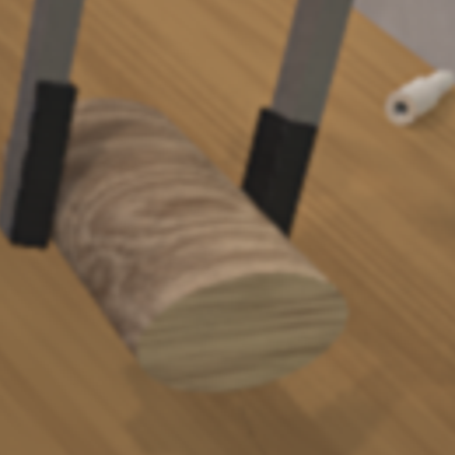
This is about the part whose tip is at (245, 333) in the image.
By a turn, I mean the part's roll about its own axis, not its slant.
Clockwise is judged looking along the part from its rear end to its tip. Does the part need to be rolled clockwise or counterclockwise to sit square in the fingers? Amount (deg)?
8° counterclockwise
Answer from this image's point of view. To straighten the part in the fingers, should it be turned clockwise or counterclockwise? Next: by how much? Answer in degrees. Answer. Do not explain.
8° clockwise
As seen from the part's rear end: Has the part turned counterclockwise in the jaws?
No
